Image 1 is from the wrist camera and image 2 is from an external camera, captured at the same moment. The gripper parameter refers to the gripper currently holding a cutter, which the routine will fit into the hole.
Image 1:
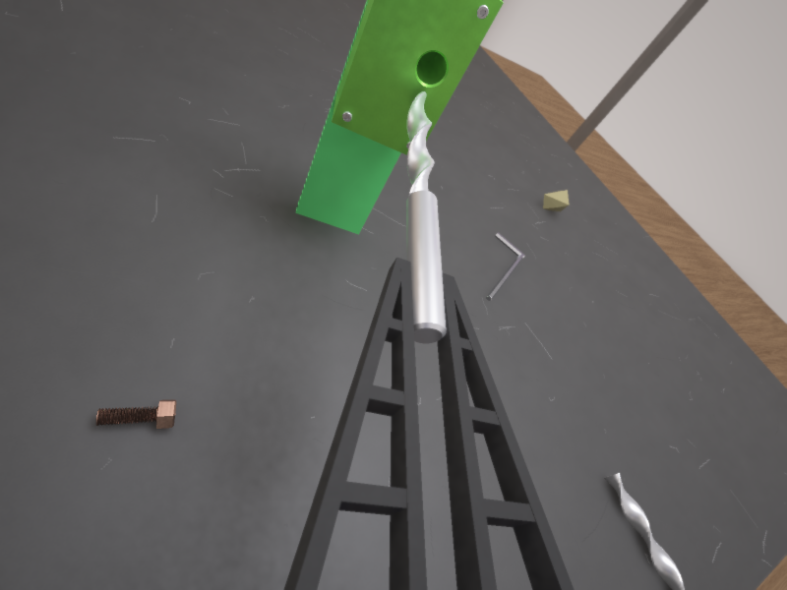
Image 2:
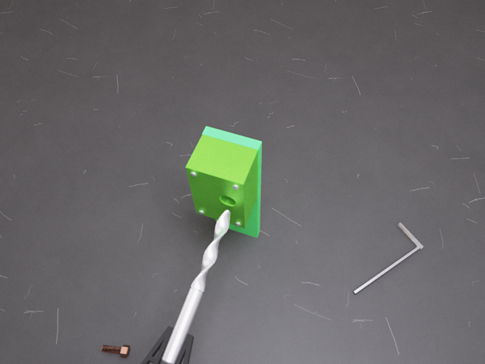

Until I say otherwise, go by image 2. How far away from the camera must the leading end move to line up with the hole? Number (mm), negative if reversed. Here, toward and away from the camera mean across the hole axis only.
-12
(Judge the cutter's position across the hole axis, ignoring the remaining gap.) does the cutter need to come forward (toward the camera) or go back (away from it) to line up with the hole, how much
forward, 12 mm
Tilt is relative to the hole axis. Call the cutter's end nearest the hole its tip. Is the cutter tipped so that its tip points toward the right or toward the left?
Its tip points toward the left.
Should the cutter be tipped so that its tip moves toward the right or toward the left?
Its tip should move toward the right.
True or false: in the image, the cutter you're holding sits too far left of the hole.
False
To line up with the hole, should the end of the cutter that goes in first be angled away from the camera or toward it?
away
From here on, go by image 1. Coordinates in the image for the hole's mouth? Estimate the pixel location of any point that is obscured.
(431, 69)
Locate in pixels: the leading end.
(418, 101)
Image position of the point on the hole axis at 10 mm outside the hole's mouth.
(433, 78)
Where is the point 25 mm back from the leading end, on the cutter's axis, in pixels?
(419, 135)
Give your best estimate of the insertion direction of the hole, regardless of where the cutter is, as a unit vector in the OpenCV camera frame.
[-0.02, -0.76, 0.65]
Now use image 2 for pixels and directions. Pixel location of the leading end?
(227, 212)
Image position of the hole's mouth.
(227, 201)
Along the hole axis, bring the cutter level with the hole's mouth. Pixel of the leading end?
(229, 209)
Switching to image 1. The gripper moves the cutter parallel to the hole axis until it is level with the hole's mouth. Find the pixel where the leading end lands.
(418, 98)
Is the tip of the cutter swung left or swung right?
It's swung right.
